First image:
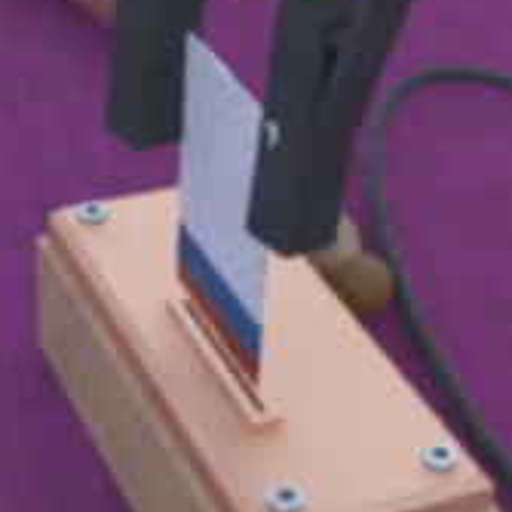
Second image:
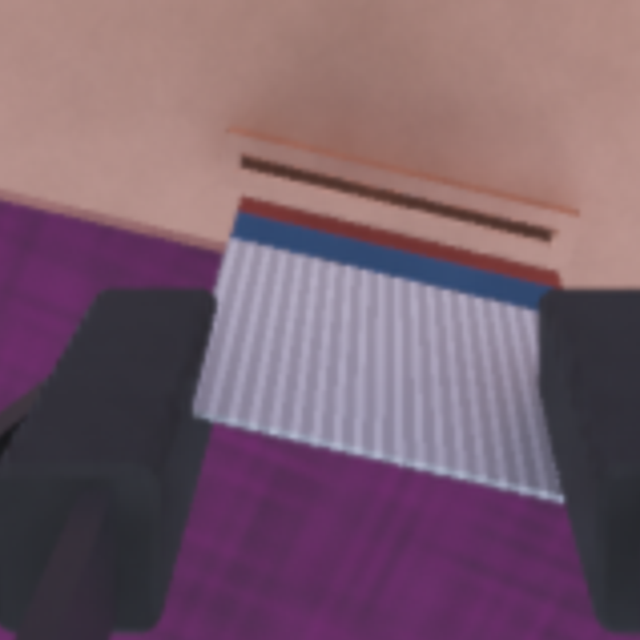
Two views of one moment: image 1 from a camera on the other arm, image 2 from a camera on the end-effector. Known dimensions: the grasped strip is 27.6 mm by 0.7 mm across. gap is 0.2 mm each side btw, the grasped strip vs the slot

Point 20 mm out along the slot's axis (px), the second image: [399, 287]
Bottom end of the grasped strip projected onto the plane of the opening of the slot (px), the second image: [399, 218]
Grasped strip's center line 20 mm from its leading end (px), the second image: [401, 332]
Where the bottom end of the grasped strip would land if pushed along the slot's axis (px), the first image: [214, 357]

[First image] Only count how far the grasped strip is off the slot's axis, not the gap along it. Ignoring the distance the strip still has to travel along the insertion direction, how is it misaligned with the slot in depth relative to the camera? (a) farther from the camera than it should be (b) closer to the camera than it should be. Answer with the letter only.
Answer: b

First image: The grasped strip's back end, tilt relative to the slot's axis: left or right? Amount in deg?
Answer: 0.0°
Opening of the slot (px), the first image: [222, 353]
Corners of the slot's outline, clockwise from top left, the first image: [181, 300], [188, 298], [267, 410], [259, 412]
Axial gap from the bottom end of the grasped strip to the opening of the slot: 4.9 mm
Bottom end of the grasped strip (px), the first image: [215, 329]

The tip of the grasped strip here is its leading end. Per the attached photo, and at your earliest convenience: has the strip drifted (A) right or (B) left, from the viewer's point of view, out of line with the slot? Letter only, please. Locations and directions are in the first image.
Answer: B

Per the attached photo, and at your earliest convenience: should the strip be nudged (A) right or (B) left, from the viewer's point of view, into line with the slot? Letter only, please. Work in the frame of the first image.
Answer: A
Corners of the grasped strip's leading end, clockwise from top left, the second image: [246, 196], [553, 270], [551, 278], [244, 204]
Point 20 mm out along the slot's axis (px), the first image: [229, 233]

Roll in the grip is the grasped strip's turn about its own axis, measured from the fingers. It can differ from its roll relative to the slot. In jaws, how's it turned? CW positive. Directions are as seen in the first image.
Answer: +14.1°
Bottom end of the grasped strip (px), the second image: [399, 237]
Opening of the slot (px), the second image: [398, 200]
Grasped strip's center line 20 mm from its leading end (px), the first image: [221, 206]

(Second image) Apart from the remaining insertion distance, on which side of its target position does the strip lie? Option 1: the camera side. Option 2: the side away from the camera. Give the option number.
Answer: 2

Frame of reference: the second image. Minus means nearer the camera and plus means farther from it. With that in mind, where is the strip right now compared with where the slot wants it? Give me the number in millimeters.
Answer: +1.6 mm
